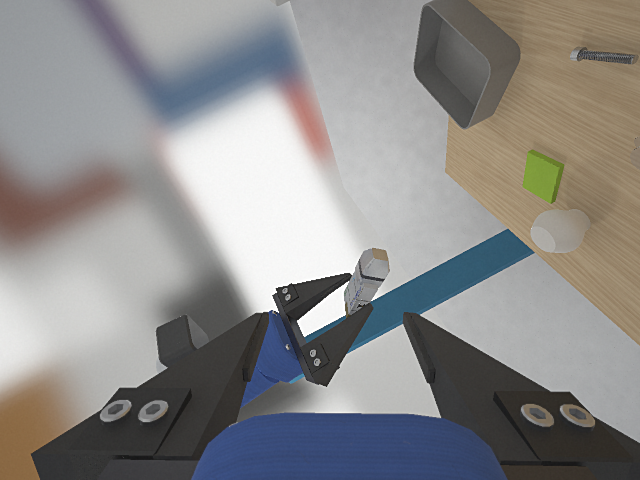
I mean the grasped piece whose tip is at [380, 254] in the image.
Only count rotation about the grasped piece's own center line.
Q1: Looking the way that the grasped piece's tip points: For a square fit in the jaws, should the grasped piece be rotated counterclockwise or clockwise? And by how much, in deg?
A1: clockwise, 22.0°

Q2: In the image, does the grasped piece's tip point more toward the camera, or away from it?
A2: toward

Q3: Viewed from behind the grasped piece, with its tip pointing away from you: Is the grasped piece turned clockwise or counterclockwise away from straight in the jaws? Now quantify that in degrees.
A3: counterclockwise, 22.0°

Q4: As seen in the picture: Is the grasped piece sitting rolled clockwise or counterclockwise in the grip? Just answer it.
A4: clockwise
